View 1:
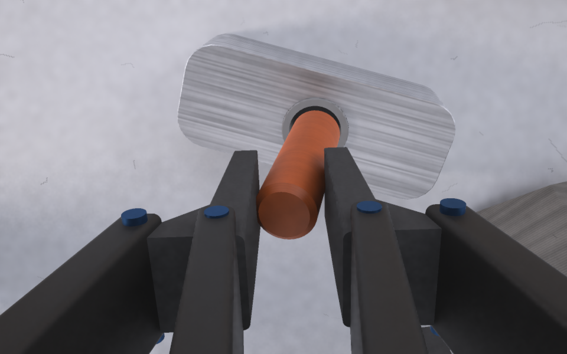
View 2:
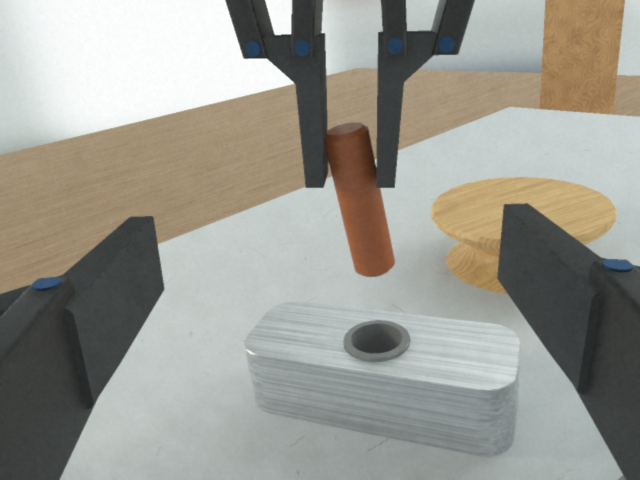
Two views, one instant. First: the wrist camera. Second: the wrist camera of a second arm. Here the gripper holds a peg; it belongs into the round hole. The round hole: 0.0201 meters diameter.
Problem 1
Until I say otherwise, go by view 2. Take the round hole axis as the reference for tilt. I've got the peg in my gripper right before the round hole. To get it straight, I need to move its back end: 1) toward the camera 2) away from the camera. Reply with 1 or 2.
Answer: 2

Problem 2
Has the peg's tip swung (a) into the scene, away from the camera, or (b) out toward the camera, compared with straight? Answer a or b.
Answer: a

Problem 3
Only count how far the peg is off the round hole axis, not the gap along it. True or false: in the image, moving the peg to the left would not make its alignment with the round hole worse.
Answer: True

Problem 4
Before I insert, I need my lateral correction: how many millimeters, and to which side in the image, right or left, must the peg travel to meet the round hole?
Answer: 1.7 mm, left

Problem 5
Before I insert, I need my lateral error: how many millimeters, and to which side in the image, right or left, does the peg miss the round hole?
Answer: 1.7 mm, right

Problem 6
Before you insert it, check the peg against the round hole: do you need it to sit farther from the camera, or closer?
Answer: Closer

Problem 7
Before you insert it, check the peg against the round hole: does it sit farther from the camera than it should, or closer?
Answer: Farther

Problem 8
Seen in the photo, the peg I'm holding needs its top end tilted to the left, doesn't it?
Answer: No
